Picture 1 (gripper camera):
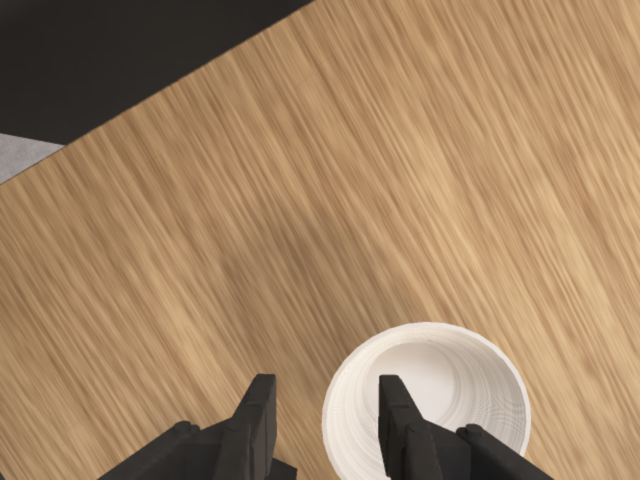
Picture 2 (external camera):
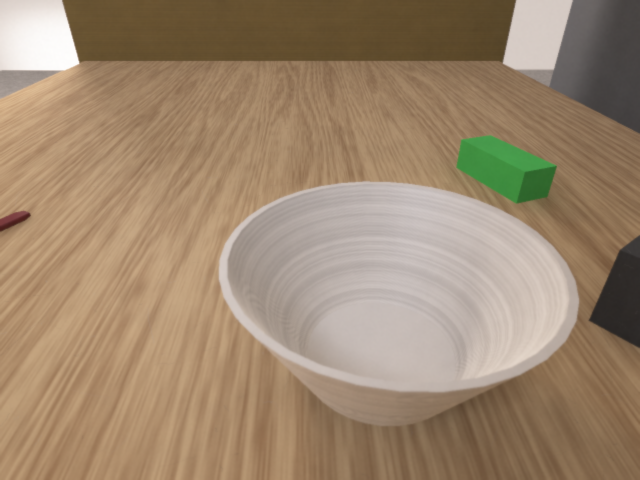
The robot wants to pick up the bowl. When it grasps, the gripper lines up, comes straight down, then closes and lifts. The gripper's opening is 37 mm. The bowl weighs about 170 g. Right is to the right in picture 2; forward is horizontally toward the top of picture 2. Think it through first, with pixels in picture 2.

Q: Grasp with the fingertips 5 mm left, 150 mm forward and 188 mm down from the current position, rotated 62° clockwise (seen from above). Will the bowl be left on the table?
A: Open fingertips: (403, 255) and (415, 294)
Their height above the table: 27 mm
Way in: a finger hits the bowl at (424, 201).
Answer: Yes
